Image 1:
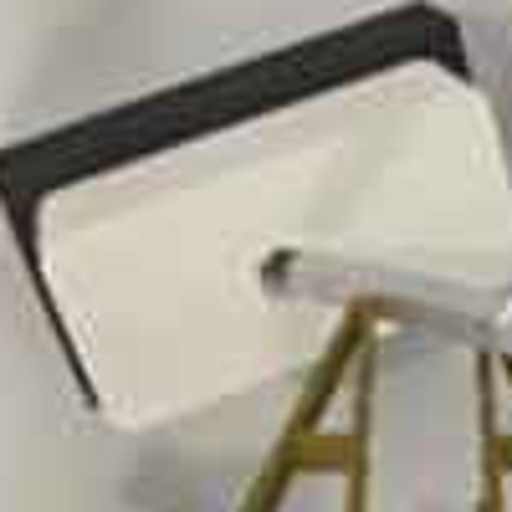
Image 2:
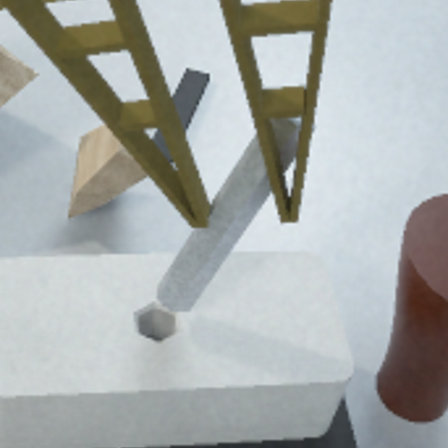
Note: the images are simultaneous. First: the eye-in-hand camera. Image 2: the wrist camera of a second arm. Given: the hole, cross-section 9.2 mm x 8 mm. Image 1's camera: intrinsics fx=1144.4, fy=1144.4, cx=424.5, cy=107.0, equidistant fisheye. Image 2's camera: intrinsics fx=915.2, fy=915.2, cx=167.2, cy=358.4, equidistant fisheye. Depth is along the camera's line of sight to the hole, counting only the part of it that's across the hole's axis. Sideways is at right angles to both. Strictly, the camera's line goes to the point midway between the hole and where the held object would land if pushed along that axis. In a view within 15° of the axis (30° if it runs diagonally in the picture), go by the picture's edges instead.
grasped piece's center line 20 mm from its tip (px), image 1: [382, 294]

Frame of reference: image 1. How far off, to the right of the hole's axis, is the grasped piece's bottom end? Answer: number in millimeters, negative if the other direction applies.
+3.0

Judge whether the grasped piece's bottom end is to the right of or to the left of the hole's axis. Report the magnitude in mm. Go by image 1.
3.0 mm right
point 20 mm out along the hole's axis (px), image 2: [166, 257]
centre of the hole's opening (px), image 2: [157, 322]
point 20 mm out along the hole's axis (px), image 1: [315, 326]

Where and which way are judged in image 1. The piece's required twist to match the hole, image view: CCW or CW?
CCW

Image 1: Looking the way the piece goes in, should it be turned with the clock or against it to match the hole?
Against it
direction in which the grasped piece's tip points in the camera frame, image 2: [-0.44, 0.62, 0.65]

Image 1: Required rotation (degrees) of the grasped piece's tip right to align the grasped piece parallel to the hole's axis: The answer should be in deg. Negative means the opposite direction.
+22

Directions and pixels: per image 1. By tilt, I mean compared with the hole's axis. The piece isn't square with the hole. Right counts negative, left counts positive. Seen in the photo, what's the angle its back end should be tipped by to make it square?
22°
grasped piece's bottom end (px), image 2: [172, 300]
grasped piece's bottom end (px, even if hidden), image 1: [307, 274]
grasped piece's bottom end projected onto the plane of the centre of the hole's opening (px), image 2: [169, 316]
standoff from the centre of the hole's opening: 5.5 mm
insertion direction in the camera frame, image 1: [-0.33, -0.24, 0.91]
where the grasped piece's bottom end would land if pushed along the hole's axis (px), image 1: [299, 261]
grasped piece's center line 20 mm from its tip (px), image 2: [218, 230]
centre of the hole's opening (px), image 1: [285, 274]

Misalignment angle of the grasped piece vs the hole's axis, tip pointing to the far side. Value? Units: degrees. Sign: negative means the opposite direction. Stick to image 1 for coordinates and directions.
+1

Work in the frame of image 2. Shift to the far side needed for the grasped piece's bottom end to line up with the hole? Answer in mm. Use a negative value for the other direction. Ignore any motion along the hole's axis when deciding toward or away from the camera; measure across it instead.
-1.9
